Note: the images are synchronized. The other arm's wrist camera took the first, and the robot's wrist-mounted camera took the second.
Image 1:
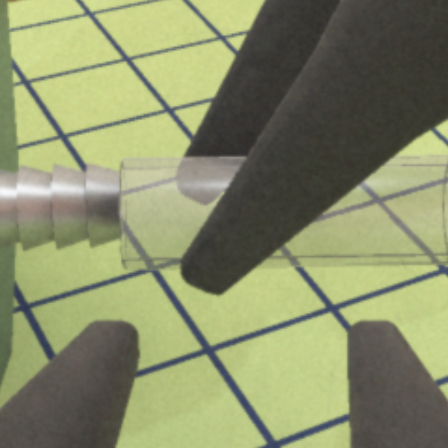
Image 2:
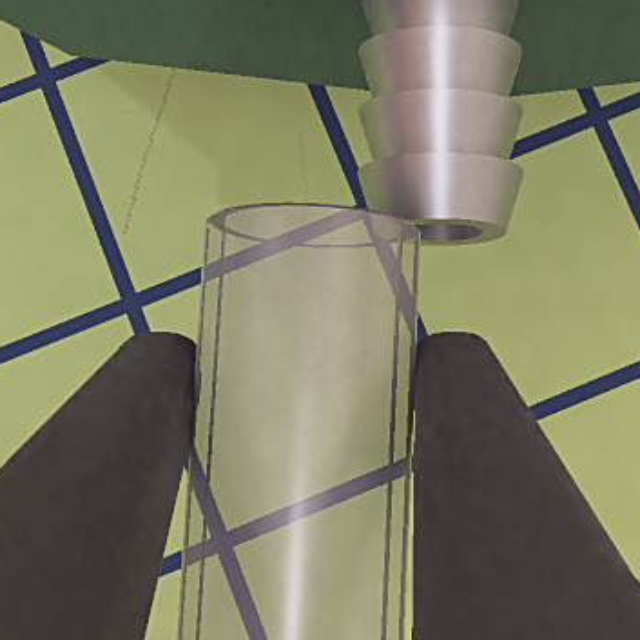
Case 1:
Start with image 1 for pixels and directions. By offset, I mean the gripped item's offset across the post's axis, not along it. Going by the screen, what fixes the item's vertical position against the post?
Bring it higher
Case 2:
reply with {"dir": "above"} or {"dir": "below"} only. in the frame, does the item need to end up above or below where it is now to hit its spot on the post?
{"dir": "above"}
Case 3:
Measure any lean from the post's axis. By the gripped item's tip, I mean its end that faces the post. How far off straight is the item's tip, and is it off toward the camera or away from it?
2°, away from the camera
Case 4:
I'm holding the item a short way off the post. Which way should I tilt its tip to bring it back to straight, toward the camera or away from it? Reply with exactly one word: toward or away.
toward
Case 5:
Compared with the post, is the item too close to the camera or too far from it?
Too close
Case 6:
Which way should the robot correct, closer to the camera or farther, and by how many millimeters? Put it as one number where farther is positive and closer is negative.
+12.4 mm
